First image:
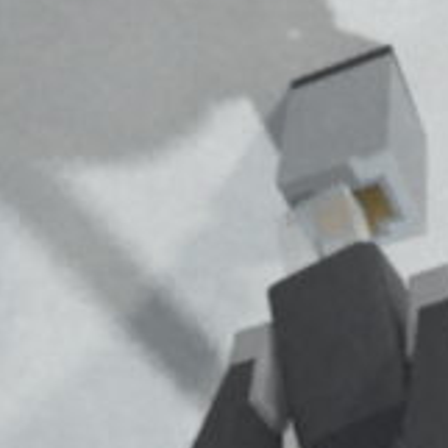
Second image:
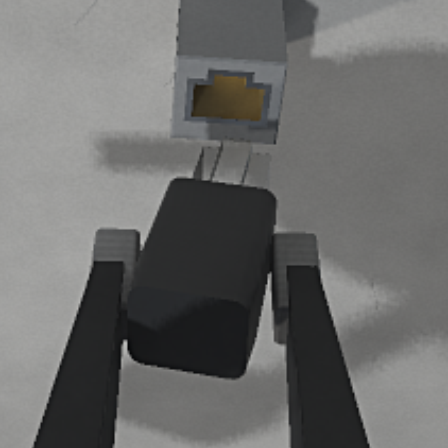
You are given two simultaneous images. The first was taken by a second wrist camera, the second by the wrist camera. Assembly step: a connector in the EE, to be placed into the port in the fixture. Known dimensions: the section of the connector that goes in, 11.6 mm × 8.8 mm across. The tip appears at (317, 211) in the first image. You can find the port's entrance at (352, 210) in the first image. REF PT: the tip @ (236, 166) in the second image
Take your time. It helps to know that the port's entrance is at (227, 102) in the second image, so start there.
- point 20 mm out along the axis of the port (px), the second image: (228, 185)
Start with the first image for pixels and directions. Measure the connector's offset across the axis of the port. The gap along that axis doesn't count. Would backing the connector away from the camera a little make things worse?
No
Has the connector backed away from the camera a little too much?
No
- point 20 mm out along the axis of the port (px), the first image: (345, 298)
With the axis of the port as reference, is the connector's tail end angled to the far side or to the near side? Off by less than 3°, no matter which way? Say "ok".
far side
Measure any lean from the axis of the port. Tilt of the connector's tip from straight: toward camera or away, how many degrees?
Toward, 4°
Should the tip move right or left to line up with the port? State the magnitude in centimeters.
0.53 cm right
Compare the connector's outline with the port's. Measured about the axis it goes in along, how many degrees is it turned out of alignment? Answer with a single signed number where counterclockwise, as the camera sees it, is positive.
+4 degrees
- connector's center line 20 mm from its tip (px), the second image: (215, 237)
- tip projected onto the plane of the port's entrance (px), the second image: (236, 135)
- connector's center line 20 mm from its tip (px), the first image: (342, 313)
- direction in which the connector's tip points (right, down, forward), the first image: [-0.16, -0.80, 0.57]
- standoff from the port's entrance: 0.78 cm
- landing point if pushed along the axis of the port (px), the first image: (321, 179)
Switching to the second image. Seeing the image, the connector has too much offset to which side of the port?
The right
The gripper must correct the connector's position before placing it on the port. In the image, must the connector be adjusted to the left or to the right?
To the left
